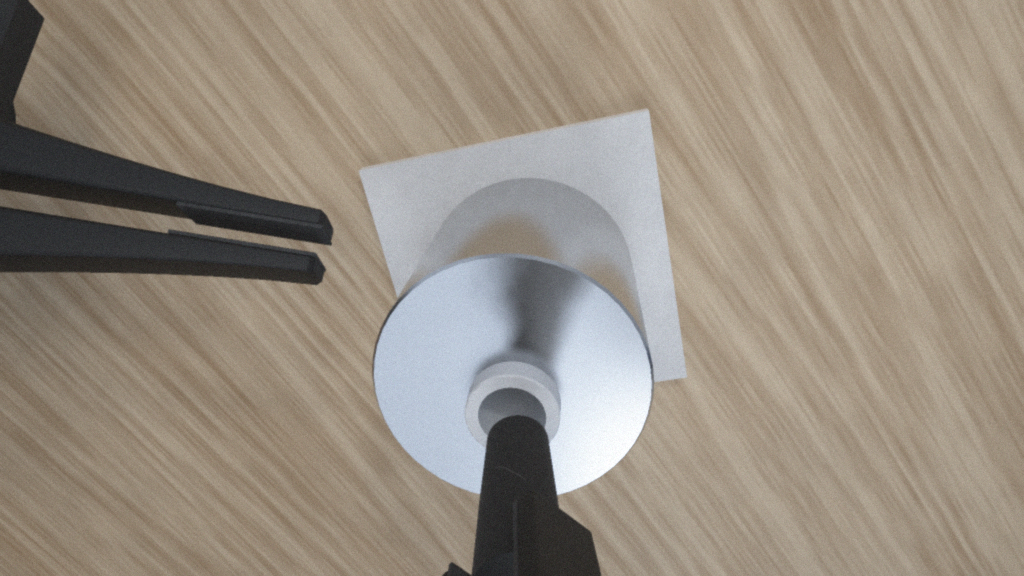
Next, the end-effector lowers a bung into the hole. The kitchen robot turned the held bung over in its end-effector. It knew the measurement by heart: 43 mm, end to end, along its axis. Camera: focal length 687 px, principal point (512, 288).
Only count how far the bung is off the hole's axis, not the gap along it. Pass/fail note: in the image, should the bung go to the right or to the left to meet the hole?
To the left
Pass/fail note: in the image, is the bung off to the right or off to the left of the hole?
Off to the right
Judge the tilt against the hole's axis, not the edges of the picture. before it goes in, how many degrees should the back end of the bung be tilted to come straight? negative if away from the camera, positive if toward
-3.7°
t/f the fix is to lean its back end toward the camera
false
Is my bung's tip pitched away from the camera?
Yes.
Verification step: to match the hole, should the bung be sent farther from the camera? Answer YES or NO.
YES
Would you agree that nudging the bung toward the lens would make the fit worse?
Yes
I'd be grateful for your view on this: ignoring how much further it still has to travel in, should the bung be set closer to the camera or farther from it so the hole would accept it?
farther
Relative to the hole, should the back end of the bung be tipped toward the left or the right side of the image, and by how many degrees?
Toward the left side, 4.6 degrees
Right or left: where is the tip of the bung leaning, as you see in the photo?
left
